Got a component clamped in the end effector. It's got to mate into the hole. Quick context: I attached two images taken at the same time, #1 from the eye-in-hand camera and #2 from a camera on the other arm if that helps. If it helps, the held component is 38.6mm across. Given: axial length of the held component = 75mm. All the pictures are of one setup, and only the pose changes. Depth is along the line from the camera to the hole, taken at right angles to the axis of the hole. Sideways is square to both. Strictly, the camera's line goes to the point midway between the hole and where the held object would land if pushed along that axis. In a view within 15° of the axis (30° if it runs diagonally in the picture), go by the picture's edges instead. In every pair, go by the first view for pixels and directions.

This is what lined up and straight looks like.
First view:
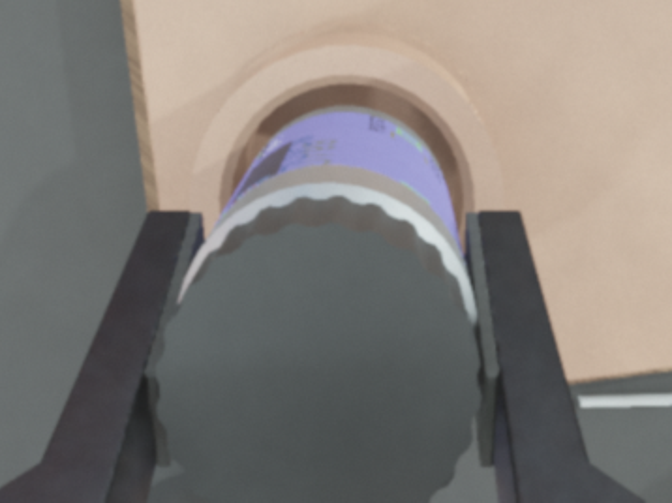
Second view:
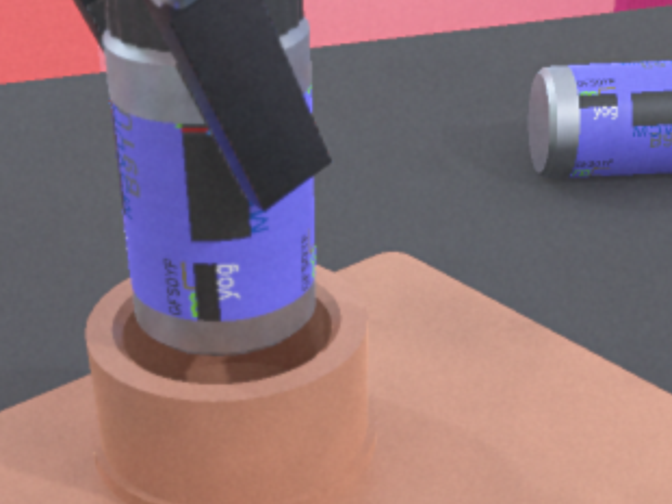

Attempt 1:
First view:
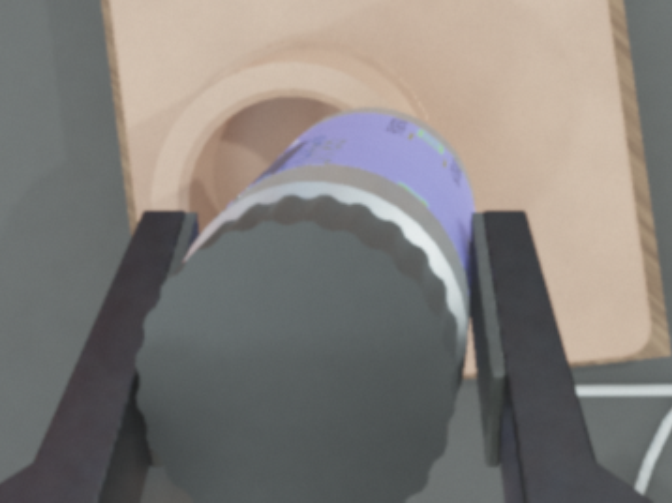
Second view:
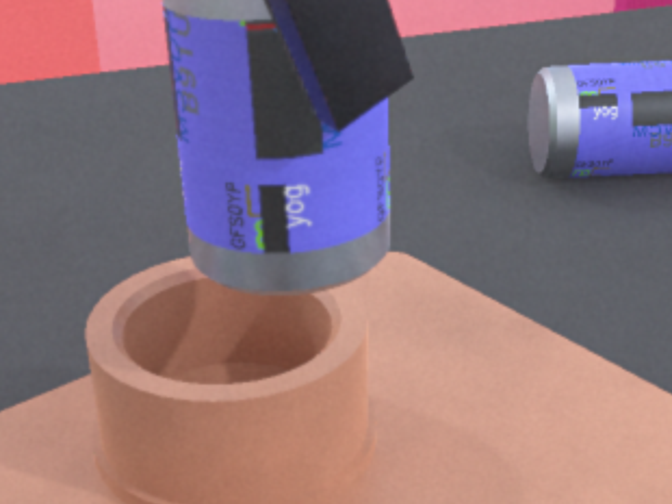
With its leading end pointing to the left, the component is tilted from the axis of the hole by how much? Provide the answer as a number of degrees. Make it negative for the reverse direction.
-4
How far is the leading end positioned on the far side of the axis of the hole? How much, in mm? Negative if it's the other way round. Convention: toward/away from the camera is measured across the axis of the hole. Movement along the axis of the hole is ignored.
-12.2
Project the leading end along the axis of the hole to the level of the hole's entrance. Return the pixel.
(380, 178)
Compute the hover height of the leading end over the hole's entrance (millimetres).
22.7

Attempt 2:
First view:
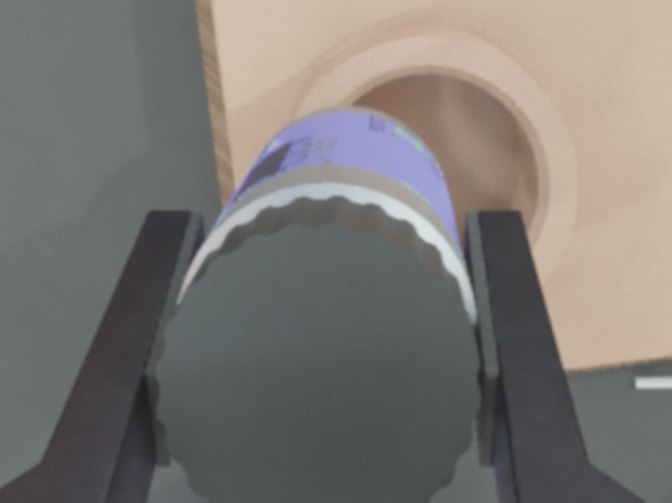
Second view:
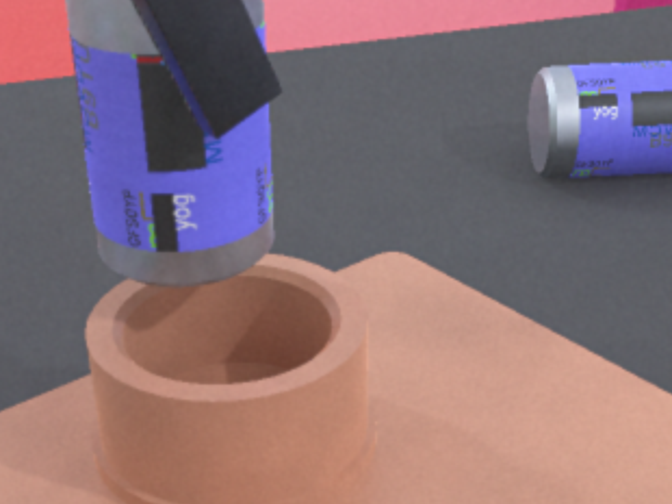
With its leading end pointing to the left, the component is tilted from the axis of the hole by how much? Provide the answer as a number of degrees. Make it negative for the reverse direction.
0
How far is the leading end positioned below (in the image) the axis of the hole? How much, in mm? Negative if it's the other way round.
0.8
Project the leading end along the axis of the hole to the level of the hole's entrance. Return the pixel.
(348, 191)
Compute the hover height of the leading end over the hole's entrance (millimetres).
10.4

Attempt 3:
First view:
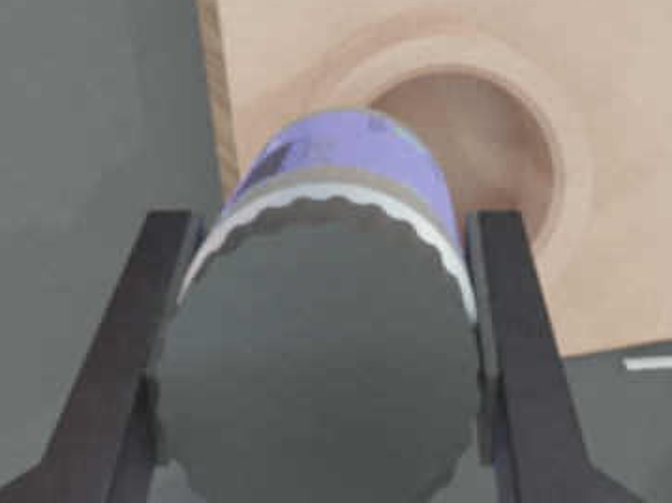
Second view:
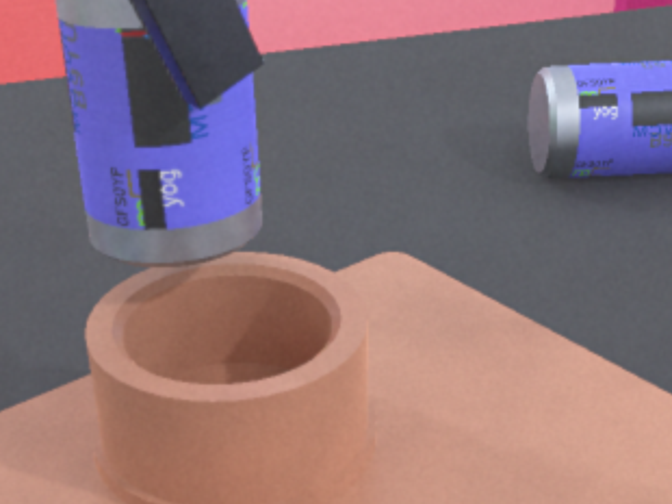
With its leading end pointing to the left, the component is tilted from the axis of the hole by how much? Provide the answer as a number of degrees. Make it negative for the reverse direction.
-4
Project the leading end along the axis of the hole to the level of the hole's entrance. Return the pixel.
(344, 189)
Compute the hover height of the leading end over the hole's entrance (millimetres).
11.3

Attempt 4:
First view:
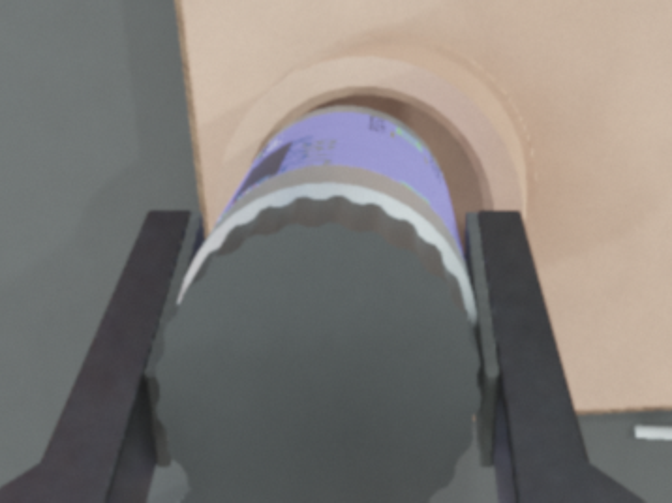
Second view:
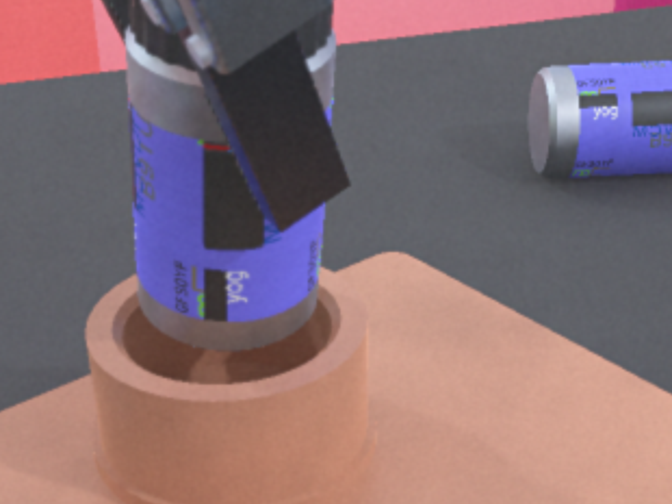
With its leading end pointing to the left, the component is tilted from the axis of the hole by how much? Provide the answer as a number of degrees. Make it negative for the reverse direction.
9
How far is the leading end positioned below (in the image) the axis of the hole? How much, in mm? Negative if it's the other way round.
-2.2
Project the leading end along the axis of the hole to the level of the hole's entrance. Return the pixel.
(349, 201)
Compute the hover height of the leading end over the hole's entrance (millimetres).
2.9

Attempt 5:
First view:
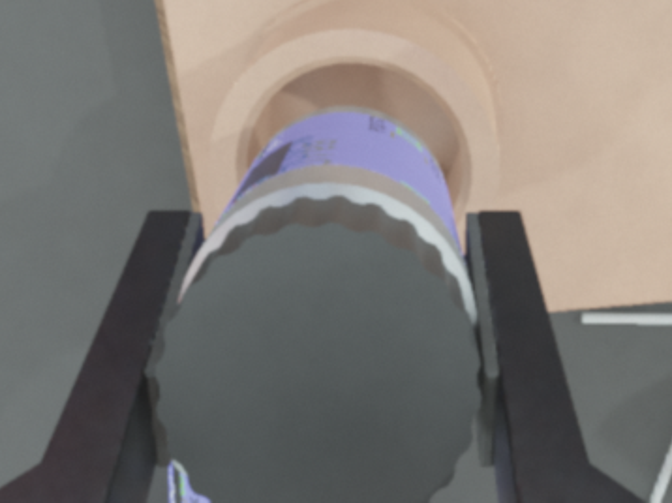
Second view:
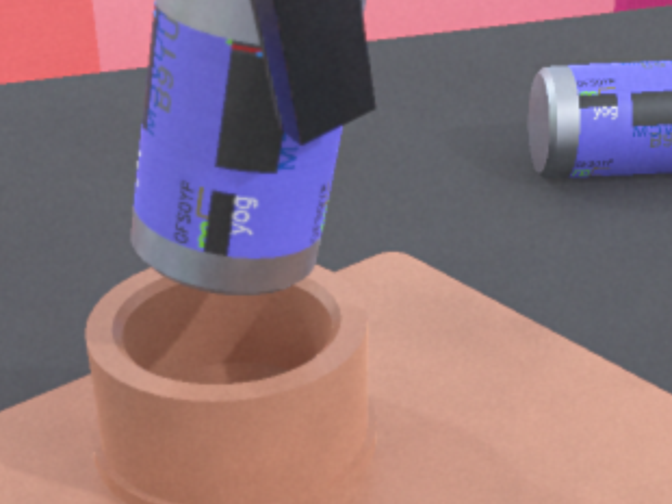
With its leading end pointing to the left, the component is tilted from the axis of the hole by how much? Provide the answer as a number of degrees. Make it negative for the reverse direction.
1
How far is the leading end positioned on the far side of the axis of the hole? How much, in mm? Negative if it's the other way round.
-0.1
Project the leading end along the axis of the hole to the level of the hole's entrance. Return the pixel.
(355, 170)
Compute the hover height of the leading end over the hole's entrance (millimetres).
16.1
